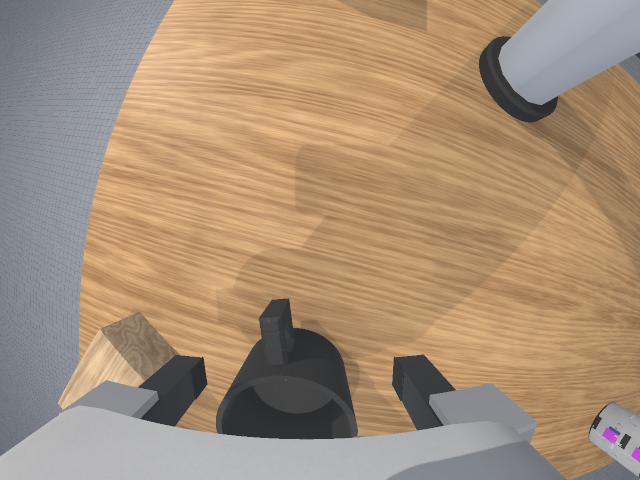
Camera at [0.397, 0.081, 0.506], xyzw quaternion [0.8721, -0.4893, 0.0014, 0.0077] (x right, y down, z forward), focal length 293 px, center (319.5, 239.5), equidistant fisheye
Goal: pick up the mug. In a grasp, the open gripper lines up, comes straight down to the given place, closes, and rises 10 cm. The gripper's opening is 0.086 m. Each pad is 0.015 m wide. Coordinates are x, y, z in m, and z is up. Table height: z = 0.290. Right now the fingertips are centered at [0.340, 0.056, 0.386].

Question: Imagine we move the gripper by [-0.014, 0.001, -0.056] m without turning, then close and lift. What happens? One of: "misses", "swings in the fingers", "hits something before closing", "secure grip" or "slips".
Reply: secure grip

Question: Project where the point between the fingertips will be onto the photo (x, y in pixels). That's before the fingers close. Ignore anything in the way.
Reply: [289, 351]

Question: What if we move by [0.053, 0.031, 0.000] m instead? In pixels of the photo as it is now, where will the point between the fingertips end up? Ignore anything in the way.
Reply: [297, 235]

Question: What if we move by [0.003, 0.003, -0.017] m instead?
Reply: [297, 352]
